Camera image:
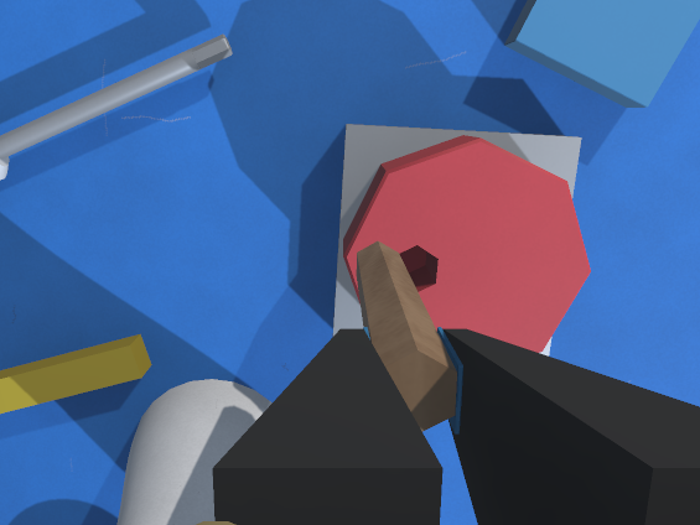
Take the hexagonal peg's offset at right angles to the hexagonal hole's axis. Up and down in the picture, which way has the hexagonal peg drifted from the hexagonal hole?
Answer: Up
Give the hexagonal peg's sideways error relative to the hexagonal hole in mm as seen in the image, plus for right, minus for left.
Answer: -10 mm
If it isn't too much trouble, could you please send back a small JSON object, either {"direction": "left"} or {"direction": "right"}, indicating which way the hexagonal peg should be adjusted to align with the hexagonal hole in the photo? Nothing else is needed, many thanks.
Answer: {"direction": "right"}
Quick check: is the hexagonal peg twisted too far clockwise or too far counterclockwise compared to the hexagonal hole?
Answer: counterclockwise
